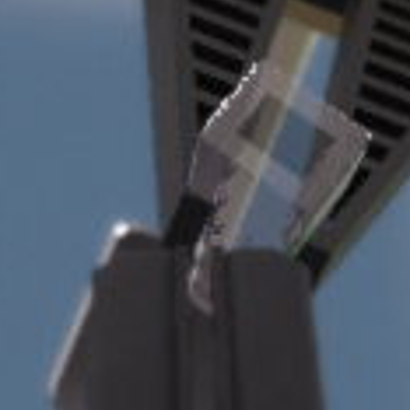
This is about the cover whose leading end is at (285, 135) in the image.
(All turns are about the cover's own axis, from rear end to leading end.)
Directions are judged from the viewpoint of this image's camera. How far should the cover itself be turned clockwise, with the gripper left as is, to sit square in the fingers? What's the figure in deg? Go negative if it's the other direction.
-16
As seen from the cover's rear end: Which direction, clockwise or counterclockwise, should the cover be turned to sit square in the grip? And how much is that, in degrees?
16° clockwise
